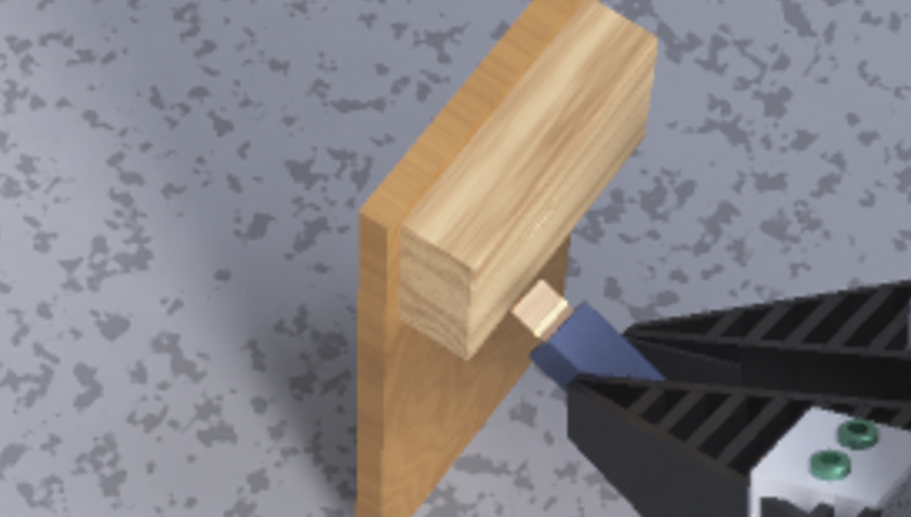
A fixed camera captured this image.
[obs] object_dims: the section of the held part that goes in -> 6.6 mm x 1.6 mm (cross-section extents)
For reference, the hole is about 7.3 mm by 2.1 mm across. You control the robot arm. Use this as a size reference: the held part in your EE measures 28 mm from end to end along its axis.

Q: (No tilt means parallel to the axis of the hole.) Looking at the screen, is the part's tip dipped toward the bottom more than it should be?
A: No
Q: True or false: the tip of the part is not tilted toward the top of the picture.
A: False
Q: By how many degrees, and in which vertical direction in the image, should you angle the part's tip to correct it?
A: 13° down
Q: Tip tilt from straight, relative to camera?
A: 18° toward the camera.
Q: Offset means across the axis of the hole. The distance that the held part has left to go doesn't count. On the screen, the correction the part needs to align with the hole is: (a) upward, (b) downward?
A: (a) upward
